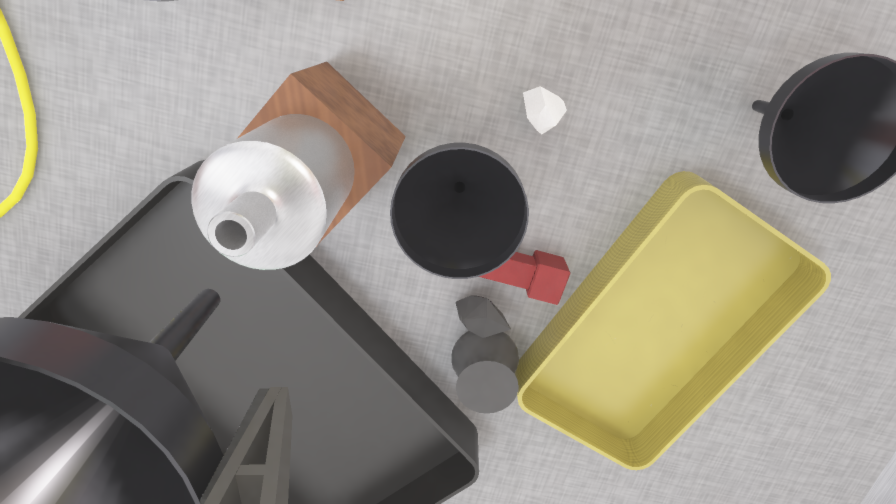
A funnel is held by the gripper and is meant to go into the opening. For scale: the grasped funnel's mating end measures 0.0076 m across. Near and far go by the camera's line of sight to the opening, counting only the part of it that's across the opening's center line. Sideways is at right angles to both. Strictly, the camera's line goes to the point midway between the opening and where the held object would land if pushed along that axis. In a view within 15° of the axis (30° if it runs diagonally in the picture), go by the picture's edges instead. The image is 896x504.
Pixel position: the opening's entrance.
[230, 235]

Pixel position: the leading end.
[209, 298]

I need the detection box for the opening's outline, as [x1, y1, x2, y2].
[214, 219, 246, 249]

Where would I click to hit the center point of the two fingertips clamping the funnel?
[112, 403]

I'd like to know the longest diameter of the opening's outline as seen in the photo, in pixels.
34 px

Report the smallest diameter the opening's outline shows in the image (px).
28 px

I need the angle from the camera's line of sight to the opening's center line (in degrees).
29°

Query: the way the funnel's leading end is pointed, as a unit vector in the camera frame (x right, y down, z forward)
[0.02, -0.38, 0.93]

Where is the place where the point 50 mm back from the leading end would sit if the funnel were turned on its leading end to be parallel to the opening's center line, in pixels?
[110, 409]

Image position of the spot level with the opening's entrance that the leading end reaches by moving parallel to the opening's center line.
[236, 267]

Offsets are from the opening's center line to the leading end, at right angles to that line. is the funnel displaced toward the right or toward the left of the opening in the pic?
toward the right

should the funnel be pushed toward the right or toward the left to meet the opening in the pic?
toward the left

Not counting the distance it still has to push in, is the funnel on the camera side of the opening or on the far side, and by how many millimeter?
On the far side, 7.5 mm.

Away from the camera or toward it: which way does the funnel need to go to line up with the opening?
toward

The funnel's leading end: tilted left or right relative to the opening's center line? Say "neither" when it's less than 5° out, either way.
neither
